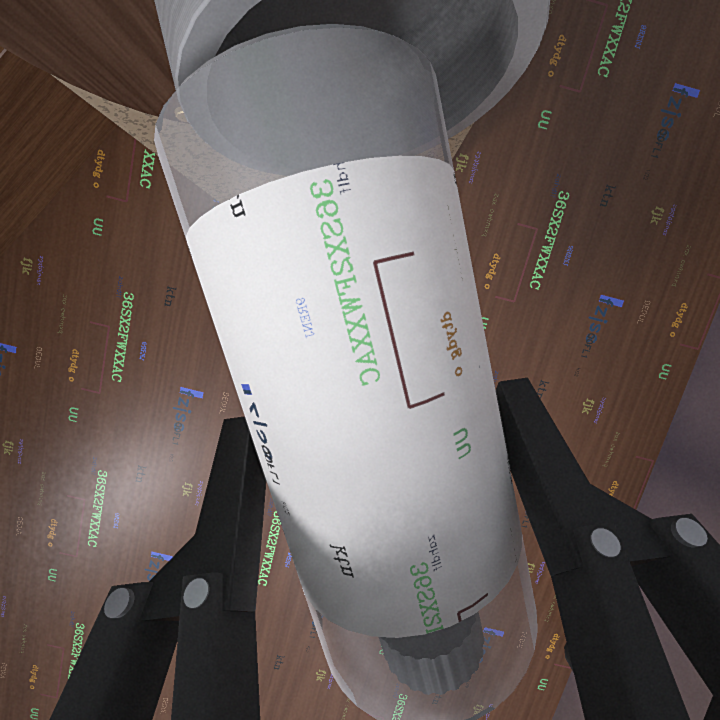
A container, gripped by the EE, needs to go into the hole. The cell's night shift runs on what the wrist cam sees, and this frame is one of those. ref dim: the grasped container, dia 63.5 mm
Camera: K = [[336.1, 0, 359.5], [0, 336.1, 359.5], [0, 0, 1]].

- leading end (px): (300,130)
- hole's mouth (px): (360,104)
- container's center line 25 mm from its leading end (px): (328,237)
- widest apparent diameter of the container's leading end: 269 px
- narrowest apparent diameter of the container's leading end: 148 px
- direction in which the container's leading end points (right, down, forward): [-0.25, -0.95, -0.18]
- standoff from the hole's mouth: 4.3 mm
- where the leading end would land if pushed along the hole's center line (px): (296,111)
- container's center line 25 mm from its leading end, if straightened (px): (321,238)
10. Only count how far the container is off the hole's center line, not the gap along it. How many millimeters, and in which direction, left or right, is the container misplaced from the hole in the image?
15.1 mm, left
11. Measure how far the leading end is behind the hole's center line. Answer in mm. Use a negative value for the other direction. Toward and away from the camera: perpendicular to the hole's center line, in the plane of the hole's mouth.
-2.8
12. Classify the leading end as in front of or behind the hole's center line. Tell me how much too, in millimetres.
2.8 mm in front
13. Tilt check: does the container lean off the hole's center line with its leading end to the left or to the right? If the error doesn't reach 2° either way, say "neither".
left
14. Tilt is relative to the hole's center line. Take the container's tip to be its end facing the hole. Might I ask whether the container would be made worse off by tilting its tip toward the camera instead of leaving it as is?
Yes
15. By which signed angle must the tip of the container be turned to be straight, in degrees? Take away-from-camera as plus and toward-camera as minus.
+2.2°
